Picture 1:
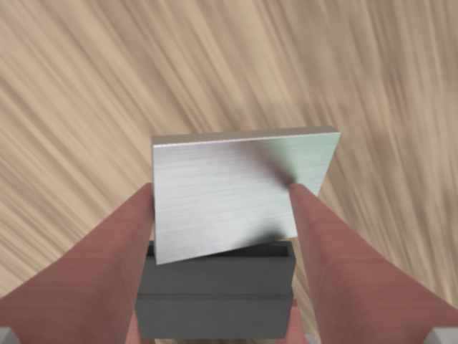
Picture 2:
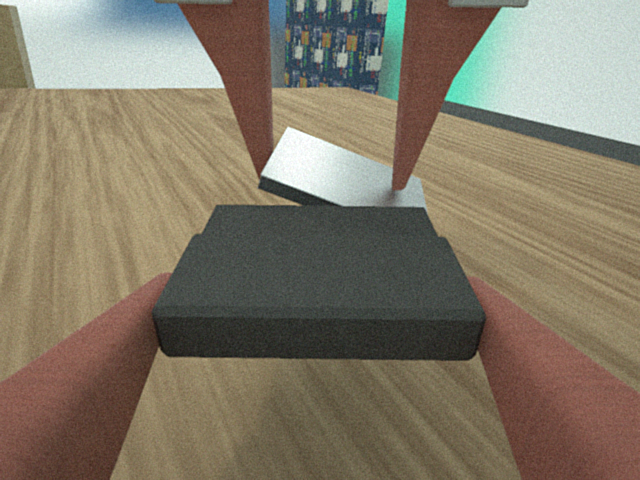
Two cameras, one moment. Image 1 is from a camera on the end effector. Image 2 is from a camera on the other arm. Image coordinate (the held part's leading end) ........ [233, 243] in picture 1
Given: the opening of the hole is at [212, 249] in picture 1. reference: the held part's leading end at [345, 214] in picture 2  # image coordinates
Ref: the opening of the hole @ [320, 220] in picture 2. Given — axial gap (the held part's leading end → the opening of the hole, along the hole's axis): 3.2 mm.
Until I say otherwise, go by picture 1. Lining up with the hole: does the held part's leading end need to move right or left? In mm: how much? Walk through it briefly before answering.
Leading end at [233, 243], hole at [212, 249]
Gap along the axis ≈ 3.2 mm
Pushed straight in, it lands at [233, 250]
Its miss has a component of 21.0 px right
Scale that way ≈ 2.98 px/mm
Offset = 21.0 / 2.98 = 7.0 mm
So: Left, 7.0 mm

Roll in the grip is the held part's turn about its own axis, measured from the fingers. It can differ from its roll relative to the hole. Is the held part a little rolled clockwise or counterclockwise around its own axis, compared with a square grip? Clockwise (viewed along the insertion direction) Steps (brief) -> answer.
Across its leading end, its midline runs from [155, 259] to [299, 230]
Square in the fingers, that would run from [156, 237] to [308, 249]
So it's rolled about 19° counterclockwise
So: Counterclockwise

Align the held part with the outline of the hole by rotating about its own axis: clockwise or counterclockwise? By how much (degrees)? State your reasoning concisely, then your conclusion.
Across its leading end, its midline runs from [155, 259] to [299, 230]
Matched to the hole, that would run from [156, 237] to [308, 249]
So it's rolled about 19° counterclockwise
So: Clockwise, 19°

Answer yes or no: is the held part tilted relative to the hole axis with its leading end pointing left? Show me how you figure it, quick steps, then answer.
Leading end at [233, 243]
30 mm back along its center line: [247, 169]
If it were straight, that would be at [235, 166]
The difference has a component of 11.5 px right
At about 3.65 px/mm, that's 11.5 / 3.65 = 3.2 mm
Its rear end leans asin(3.2 / 30) = 6° that way, so its leading end points left
So: Yes

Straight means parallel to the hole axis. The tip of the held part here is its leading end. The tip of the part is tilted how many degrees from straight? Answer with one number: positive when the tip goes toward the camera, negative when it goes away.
-3°

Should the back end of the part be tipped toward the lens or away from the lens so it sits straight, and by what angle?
Away from the lens, 3°
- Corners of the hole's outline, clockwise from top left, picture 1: [138, 243], [286, 244], [289, 255], [134, 255]
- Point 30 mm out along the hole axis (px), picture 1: [210, 175]
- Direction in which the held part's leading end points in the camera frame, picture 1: [-0.12, 0.81, 0.57]
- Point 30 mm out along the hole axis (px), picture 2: [320, 178]
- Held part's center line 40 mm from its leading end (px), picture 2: [352, 159]
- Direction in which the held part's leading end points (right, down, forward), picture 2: [-0.11, 0.54, -0.84]
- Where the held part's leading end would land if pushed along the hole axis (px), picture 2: [346, 219]

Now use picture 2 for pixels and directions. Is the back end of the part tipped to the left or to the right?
right
